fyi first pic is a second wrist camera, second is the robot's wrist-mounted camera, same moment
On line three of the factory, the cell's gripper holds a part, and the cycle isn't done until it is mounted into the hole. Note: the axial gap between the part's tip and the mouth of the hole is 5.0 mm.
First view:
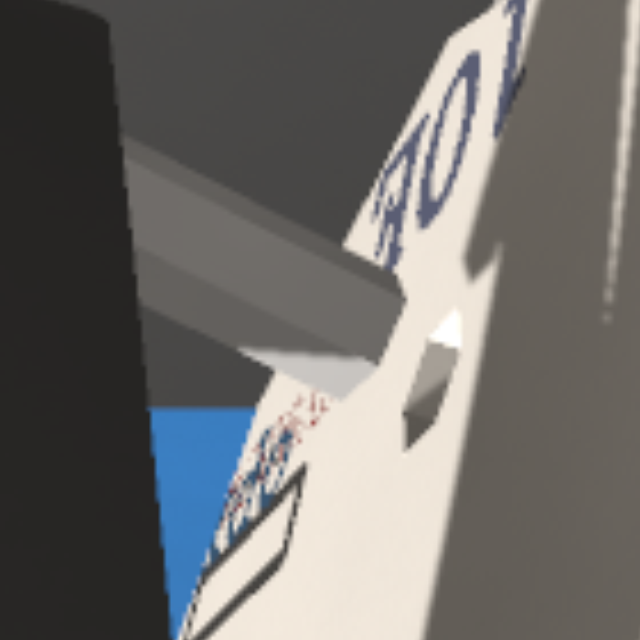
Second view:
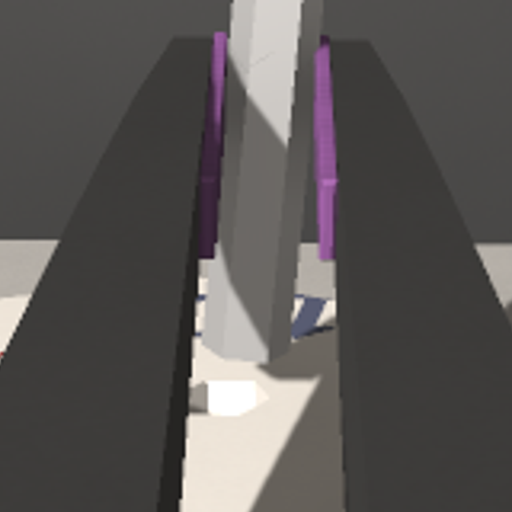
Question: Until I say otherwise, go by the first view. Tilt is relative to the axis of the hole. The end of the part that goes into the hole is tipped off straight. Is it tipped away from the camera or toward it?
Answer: away

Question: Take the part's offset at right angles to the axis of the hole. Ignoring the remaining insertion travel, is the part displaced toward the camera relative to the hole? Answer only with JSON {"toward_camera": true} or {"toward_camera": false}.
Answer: {"toward_camera": true}

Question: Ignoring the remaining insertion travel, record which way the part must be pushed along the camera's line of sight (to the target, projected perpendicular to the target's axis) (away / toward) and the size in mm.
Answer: Away, 2 mm

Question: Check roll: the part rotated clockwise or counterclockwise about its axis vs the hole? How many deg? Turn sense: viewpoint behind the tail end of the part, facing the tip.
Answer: Counterclockwise, 10°

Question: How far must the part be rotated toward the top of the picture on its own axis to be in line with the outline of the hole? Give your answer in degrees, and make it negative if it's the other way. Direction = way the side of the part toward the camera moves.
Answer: -10

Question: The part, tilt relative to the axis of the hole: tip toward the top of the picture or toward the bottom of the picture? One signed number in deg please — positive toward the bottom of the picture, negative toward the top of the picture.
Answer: 7
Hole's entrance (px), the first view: [431, 380]
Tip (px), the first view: [370, 337]
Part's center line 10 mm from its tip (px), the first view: [223, 265]
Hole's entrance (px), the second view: [221, 397]
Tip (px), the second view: [245, 348]
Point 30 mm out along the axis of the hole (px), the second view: [204, 93]
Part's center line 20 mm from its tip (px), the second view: [264, 143]
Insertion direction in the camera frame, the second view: [0.05, 0.99, 0.13]
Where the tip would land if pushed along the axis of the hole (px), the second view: [248, 398]
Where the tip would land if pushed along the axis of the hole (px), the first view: [447, 363]

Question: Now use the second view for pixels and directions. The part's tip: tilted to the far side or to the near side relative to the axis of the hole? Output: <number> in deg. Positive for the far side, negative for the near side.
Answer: -2

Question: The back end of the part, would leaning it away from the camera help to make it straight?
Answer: No
